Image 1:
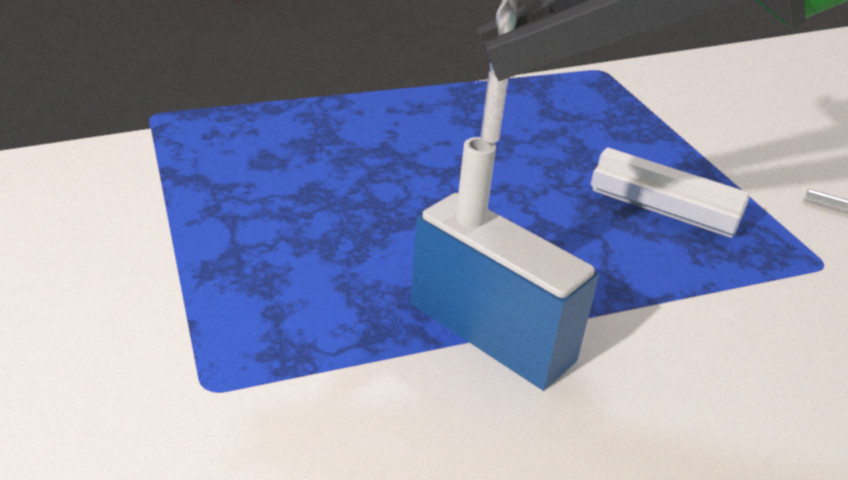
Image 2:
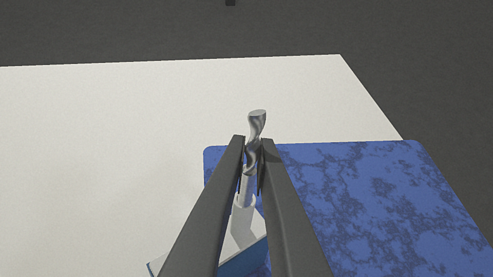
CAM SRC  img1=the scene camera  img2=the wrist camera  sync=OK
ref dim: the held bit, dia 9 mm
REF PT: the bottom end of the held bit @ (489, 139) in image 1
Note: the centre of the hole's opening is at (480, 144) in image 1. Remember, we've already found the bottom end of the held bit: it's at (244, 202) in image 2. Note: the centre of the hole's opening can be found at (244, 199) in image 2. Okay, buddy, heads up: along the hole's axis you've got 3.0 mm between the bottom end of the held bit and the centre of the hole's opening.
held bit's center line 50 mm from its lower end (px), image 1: (503, 40)
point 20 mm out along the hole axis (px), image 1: (484, 107)
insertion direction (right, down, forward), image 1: [-0.07, 0.80, 0.60]
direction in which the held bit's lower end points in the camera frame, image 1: [-0.07, 0.79, 0.60]
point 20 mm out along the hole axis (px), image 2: (247, 181)
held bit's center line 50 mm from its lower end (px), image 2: (251, 151)
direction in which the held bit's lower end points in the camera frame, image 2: [-0.08, 0.68, 0.72]
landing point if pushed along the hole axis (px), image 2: (244, 204)
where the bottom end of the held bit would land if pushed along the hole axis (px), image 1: (488, 144)
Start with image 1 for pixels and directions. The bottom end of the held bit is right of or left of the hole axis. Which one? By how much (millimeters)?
right, 4.2 mm
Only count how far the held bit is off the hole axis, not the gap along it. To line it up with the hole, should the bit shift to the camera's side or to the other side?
the camera's side
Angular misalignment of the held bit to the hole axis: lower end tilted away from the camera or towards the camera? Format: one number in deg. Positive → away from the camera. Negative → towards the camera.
0
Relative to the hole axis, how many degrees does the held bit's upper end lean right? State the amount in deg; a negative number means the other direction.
0
